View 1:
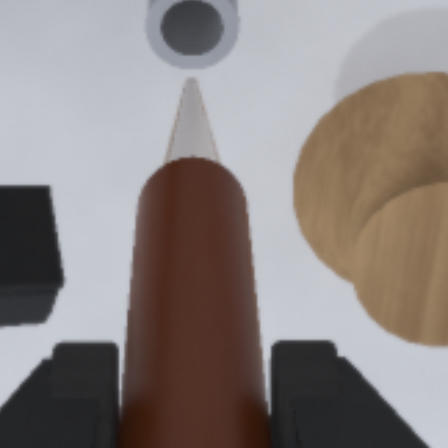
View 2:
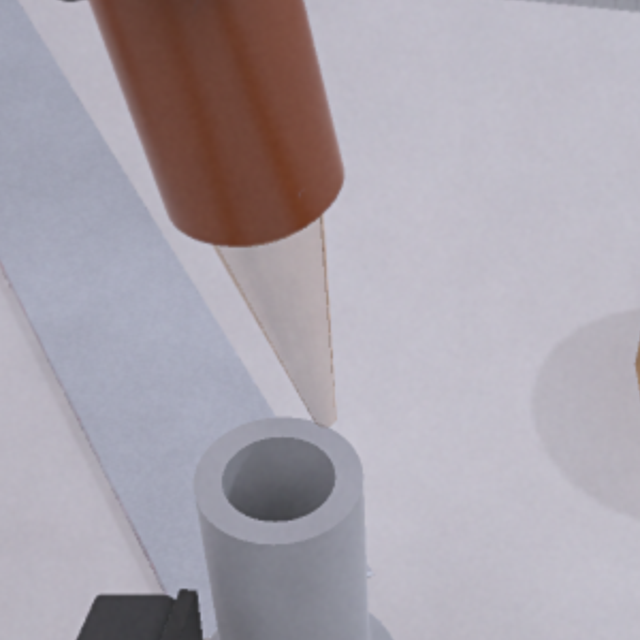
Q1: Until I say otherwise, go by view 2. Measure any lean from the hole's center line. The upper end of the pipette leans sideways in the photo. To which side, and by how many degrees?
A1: Left, 9°

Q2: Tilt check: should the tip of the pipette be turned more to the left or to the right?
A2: left

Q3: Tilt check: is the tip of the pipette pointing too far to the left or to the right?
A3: right

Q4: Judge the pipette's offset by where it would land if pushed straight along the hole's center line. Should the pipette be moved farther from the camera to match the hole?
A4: No

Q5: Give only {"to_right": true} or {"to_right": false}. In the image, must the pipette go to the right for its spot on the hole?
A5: {"to_right": false}

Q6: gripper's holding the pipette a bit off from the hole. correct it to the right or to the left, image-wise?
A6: to the left

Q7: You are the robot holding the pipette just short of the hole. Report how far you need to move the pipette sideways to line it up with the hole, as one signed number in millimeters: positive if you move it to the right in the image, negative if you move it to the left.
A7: -5.0 mm
